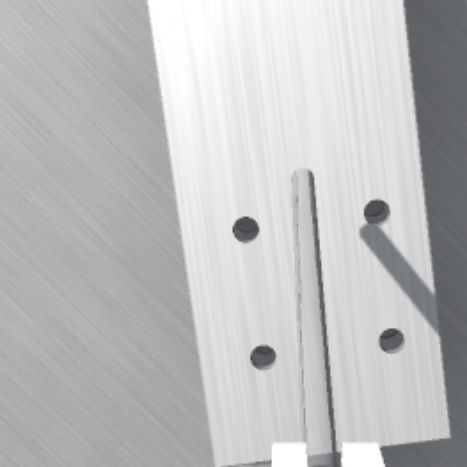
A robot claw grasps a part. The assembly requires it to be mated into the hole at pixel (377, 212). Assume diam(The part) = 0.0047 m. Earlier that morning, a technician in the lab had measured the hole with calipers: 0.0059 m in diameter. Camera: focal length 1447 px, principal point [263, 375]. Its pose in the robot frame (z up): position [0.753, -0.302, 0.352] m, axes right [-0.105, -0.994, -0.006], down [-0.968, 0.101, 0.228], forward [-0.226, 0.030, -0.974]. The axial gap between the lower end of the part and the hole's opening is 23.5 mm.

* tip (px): [302, 178]
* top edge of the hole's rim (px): [377, 199]
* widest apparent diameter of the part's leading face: 23 px
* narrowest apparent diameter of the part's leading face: 21 px
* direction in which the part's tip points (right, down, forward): [0.00, -0.44, 0.90]
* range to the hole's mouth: 32.5 cm
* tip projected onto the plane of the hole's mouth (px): [300, 168]
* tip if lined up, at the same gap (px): [385, 226]
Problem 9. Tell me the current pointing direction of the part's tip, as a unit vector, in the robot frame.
[0.22, -0.02, -0.98]
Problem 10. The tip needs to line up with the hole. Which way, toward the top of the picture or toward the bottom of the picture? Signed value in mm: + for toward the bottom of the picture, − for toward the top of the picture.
9.7
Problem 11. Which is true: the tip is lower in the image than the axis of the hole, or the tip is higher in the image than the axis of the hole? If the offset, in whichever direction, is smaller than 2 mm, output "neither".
higher
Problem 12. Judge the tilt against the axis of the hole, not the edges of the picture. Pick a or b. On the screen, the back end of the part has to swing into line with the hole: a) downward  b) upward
b
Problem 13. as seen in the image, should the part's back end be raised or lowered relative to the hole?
it should be raised.
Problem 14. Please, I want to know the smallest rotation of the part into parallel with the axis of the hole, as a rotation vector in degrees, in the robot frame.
[1, 13, 0]
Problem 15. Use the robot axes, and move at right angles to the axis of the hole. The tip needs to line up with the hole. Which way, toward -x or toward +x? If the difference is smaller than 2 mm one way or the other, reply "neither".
-x
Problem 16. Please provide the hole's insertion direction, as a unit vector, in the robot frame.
[0.00, 0.00, -1.00]
